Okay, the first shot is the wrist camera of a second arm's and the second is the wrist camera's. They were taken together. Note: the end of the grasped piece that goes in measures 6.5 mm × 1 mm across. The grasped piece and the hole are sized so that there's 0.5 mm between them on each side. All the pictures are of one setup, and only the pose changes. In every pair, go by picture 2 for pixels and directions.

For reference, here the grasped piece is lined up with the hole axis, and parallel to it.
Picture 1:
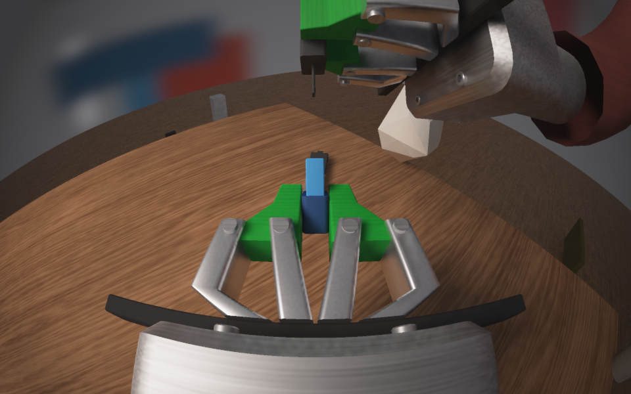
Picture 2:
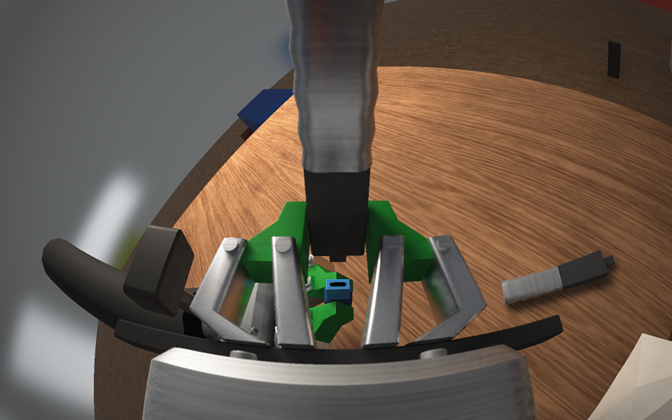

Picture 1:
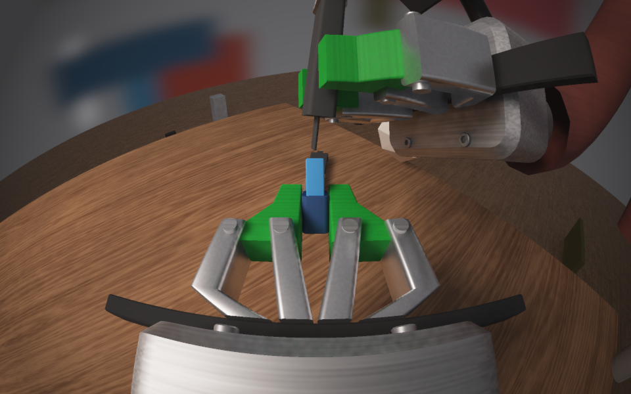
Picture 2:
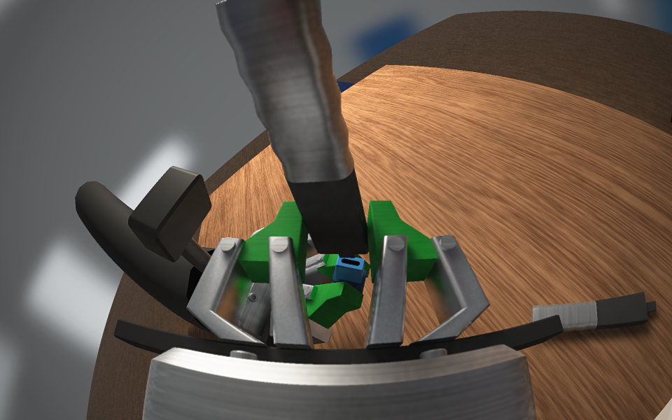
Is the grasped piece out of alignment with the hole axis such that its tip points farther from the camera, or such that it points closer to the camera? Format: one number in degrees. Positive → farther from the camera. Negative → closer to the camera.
5
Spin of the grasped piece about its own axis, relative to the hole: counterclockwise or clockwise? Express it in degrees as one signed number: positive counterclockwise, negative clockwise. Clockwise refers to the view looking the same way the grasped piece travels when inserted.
8
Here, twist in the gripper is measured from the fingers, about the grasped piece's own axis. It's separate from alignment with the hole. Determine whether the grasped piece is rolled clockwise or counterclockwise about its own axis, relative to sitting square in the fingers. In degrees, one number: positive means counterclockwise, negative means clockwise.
-6
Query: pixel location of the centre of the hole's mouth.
(350, 262)
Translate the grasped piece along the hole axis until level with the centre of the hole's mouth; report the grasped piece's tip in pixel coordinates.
(347, 260)

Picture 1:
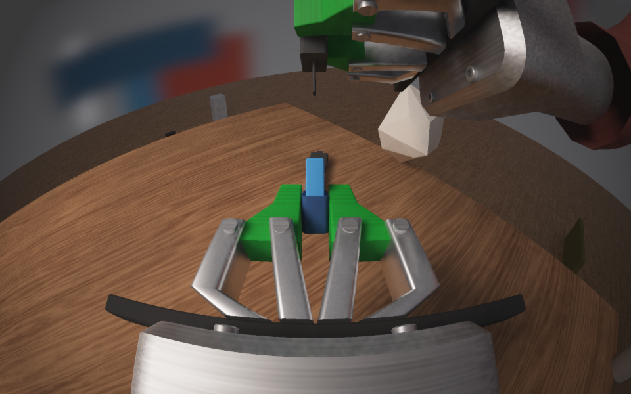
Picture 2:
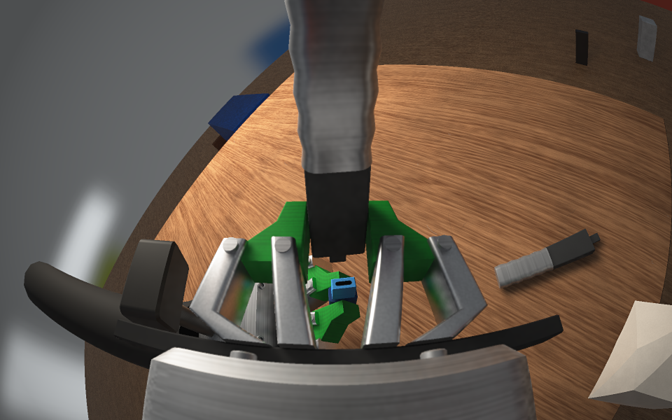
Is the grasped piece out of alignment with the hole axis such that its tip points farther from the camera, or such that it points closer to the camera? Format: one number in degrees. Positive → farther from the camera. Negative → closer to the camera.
0
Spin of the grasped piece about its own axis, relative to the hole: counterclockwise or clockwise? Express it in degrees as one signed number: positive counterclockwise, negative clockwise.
-1
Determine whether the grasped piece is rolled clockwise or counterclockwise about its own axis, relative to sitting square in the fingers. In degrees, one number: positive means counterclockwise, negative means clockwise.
6
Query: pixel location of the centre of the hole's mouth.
(343, 283)
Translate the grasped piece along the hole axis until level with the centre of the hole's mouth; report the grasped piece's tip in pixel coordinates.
(337, 284)

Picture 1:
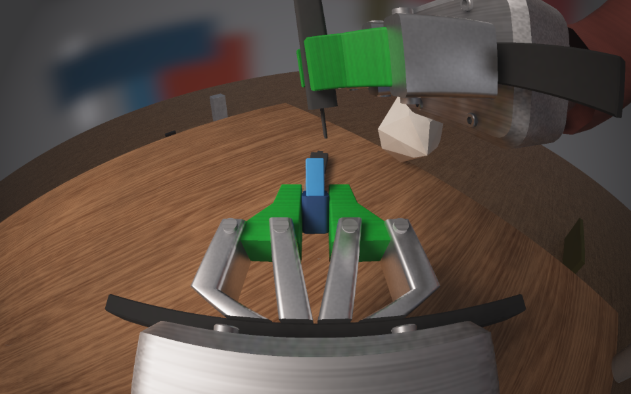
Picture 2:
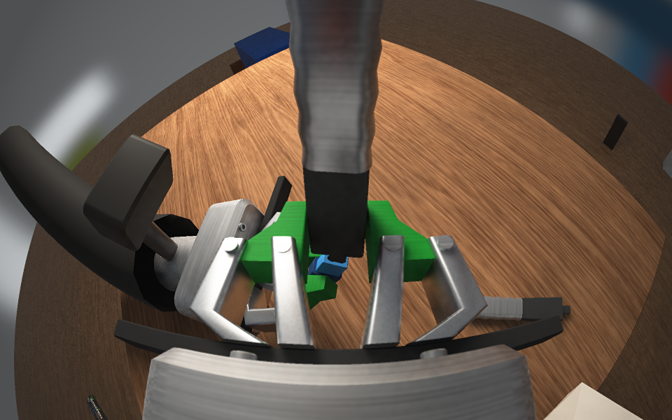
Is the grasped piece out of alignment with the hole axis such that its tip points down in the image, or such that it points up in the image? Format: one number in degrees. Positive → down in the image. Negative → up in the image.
10
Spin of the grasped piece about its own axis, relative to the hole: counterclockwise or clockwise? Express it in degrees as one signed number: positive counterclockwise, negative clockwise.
0
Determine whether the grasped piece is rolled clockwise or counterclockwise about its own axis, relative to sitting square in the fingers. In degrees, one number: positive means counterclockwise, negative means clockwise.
-7
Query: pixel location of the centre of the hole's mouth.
(336, 259)
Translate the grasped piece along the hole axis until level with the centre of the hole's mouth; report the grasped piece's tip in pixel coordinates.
(332, 266)

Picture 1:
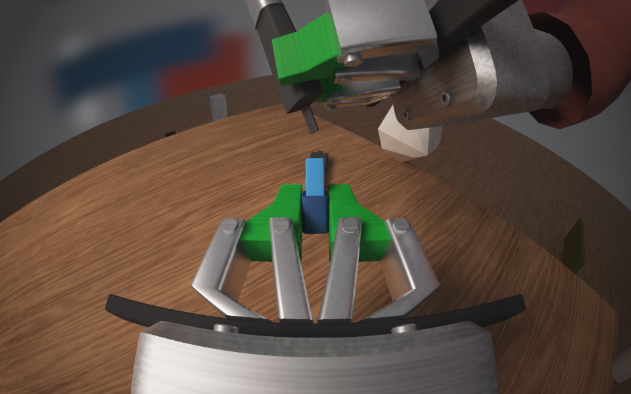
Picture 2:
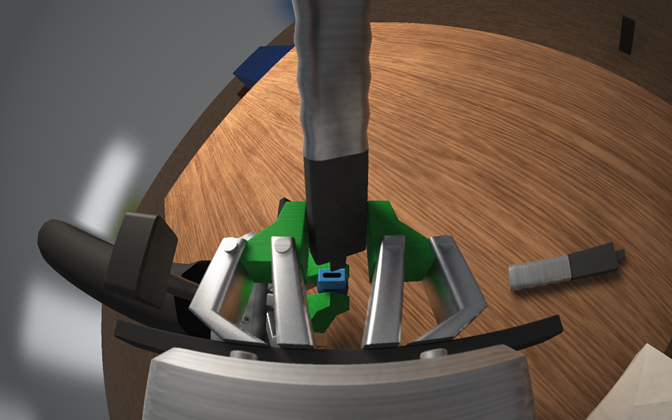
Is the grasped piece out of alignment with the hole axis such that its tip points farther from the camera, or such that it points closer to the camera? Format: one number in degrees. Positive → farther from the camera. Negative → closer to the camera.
-20
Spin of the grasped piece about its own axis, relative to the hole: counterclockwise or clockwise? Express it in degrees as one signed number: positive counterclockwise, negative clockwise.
22
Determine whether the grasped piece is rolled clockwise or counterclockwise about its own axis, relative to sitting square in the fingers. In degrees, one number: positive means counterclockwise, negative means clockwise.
22
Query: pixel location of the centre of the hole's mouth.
(332, 275)
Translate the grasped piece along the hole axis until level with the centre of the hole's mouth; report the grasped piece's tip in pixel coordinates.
(338, 275)
